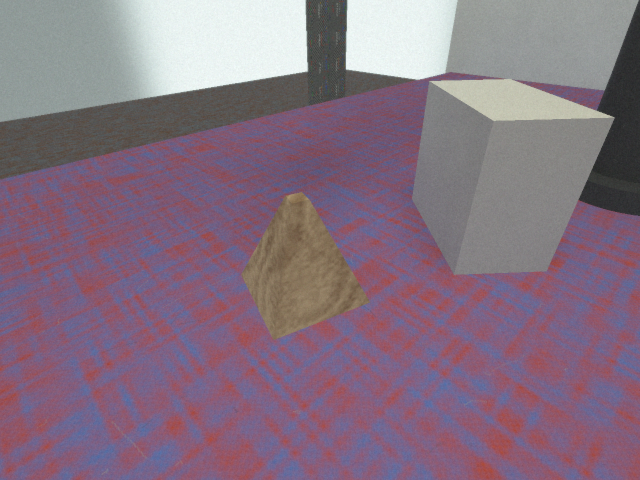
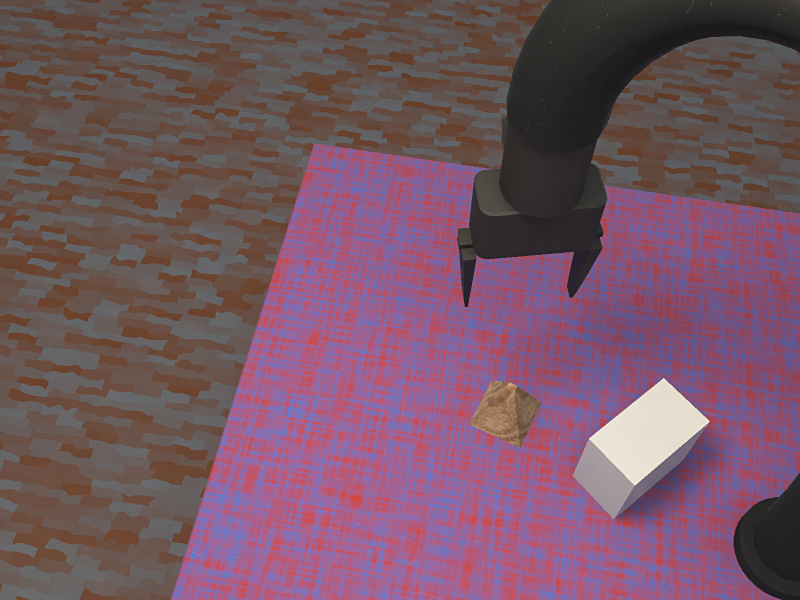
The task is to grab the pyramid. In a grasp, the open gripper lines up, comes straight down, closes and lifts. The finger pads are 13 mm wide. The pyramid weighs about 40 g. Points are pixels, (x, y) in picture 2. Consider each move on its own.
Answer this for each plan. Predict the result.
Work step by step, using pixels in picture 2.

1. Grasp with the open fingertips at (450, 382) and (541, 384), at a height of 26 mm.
Way in: clear.
The fingers overlap it by 16 mm from their tips.
They meet a corner or a slope.
That's too steep for friction to hold.
Answer: It slips out as the fingers close.

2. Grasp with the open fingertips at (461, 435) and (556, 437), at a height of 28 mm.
Way in: clear.
Between the pads: nothing. They close 10 mm to the side of it.
Answer: The fingers miss it, and close on air.
